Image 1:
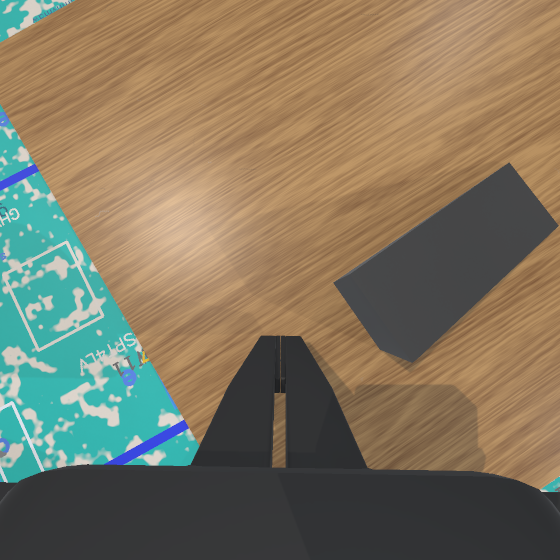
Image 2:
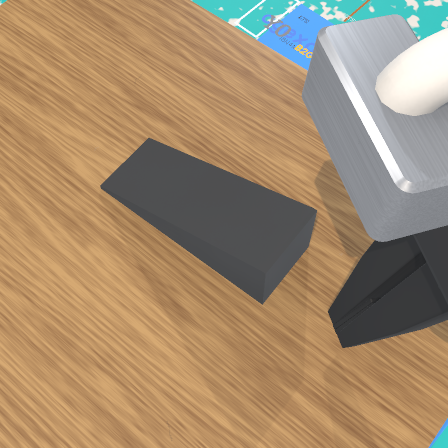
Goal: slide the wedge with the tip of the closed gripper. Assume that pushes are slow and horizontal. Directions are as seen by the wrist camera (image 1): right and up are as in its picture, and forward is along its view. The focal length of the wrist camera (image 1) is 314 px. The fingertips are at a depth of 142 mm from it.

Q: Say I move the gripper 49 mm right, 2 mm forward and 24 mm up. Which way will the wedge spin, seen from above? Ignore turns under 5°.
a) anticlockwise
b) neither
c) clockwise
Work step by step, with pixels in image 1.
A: The push goes from (280, 342) to (387, 289).
In image 1, it goes mostly right.
The center of mass is at (431, 268).
The push's line passes through the center of mass.
Pushing right, through the center of mass, slides it with almost no turn.
Answer: b
